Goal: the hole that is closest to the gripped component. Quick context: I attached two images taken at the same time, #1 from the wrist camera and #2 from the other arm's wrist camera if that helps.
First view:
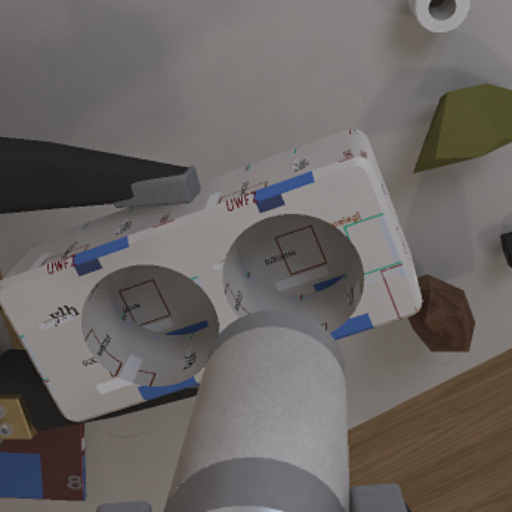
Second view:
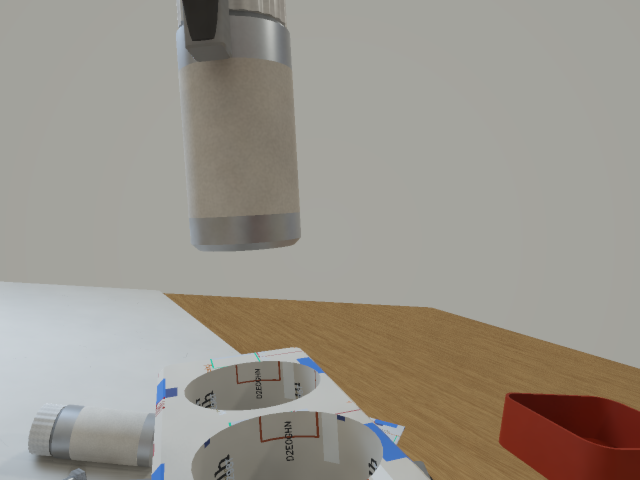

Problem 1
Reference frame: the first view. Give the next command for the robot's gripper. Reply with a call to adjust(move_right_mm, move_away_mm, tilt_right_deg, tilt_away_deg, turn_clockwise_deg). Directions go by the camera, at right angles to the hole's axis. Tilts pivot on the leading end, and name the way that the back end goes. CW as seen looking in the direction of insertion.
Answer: adjust(1.7, -1.4, 0, 0, 0)
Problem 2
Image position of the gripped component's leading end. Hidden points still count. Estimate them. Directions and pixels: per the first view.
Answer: (276, 366)
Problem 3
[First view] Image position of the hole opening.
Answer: (293, 279)
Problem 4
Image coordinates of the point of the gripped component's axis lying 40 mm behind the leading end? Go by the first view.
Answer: (260, 495)
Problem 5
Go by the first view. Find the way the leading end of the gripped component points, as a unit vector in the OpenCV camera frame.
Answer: [0.02, -0.30, 0.95]
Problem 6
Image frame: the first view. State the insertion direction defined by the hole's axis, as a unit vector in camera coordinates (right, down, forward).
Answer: [0.02, -0.30, 0.95]
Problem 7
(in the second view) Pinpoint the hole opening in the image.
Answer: (253, 382)
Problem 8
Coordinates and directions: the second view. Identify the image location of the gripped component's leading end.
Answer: (247, 246)
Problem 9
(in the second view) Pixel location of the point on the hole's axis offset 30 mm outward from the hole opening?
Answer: (247, 283)
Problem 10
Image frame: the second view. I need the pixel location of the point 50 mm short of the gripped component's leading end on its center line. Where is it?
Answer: (236, 70)
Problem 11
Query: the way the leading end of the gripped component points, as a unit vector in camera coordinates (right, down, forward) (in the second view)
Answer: [0.05, 1.00, 0.07]
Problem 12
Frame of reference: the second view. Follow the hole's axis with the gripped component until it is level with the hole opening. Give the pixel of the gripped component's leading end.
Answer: (256, 384)
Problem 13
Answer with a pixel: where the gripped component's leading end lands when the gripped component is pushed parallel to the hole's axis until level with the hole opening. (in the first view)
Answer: (286, 283)
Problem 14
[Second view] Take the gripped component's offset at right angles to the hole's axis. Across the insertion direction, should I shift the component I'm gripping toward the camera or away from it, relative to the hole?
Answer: I should shift it away from the camera.
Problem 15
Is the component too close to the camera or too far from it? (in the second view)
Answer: Too close
